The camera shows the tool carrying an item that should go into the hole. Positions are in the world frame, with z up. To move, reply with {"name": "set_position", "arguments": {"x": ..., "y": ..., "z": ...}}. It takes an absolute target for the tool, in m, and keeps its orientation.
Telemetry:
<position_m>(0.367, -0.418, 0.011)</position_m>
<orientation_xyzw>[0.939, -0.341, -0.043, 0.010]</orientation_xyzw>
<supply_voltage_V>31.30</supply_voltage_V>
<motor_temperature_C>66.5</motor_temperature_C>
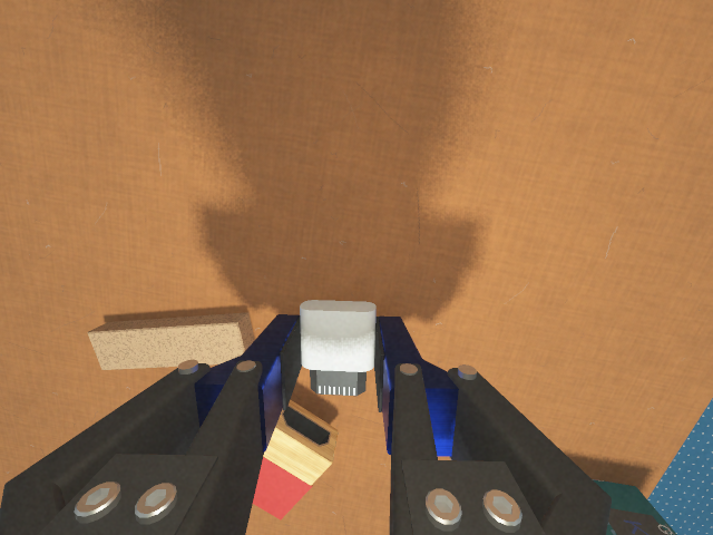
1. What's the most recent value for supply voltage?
31.30 V
